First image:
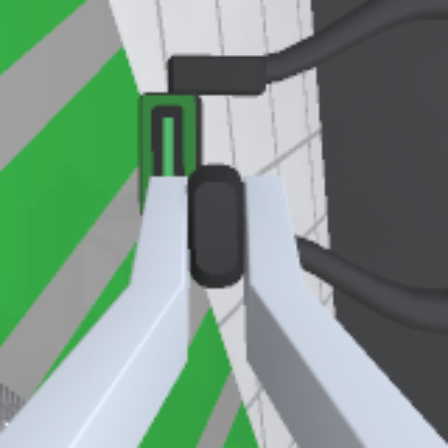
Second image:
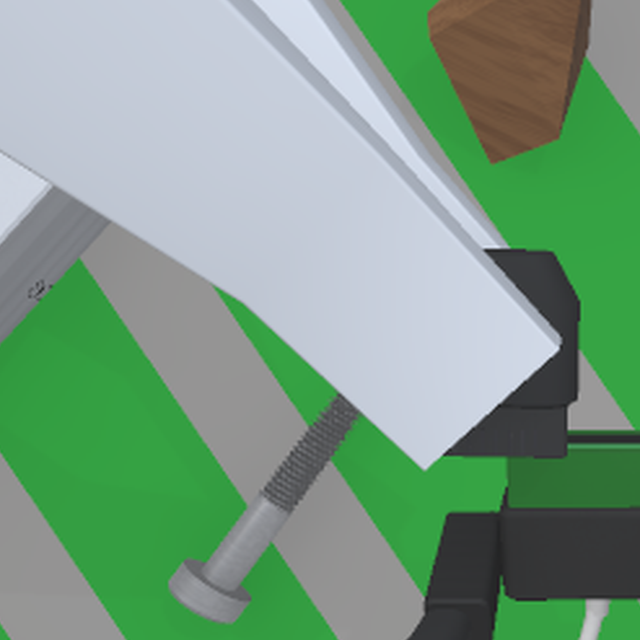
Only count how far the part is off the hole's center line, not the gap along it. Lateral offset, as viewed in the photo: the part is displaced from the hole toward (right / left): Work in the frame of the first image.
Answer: Right
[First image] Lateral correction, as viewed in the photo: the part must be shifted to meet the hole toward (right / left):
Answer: Left
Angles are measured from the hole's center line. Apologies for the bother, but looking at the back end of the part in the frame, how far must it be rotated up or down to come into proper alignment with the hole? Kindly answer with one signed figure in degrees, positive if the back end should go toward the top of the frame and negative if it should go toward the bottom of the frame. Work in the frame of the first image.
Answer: -2°
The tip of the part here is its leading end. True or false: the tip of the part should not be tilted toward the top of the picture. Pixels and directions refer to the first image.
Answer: False
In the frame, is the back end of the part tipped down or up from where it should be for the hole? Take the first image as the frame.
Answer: up
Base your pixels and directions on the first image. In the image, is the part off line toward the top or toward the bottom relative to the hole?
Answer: Toward the bottom
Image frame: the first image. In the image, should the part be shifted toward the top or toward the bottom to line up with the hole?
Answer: Toward the top
